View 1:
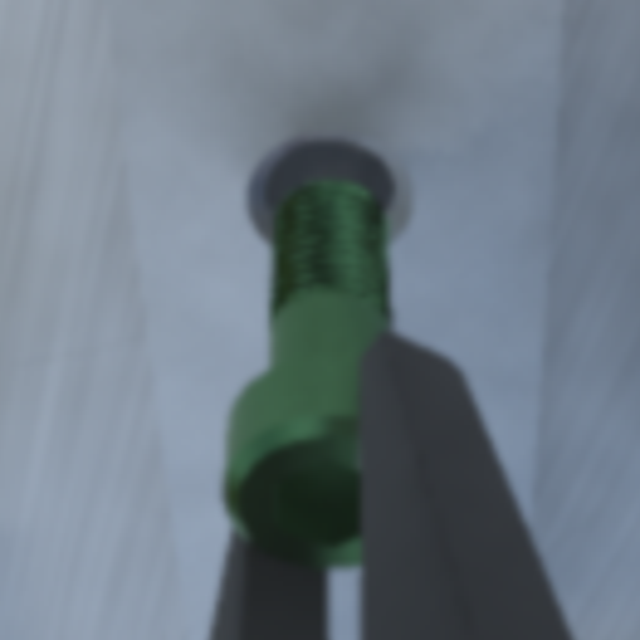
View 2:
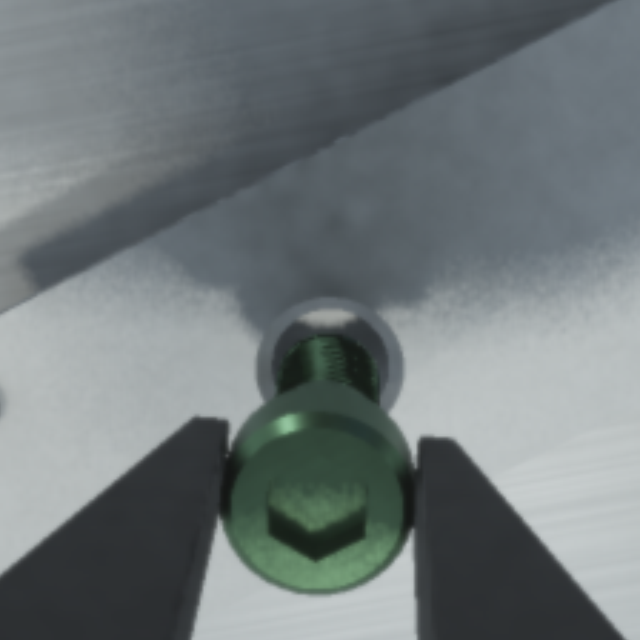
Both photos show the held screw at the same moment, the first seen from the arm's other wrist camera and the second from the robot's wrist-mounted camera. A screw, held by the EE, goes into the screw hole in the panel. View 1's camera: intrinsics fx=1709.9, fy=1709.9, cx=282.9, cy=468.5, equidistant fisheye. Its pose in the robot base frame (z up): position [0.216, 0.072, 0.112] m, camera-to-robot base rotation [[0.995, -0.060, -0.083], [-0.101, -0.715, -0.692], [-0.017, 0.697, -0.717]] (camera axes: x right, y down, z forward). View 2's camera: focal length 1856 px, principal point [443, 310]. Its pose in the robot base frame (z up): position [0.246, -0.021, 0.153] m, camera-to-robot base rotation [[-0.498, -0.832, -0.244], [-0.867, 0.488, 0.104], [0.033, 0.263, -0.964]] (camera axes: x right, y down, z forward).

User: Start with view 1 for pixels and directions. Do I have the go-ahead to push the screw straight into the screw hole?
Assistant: Yes. It's lined up and straight, so guide it straight in.
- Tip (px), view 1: [330, 223]
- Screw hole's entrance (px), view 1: [330, 200]
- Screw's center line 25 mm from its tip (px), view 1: [331, 481]
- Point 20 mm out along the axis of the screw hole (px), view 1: [331, 391]
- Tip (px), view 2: [329, 380]
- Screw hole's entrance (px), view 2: [330, 369]
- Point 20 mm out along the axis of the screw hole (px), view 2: [322, 456]
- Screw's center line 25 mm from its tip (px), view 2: [318, 498]
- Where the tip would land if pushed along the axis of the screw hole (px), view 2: [330, 369]
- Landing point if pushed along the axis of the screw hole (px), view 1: [329, 200]
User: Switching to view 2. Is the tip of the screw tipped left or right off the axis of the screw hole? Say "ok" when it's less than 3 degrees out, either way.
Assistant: ok
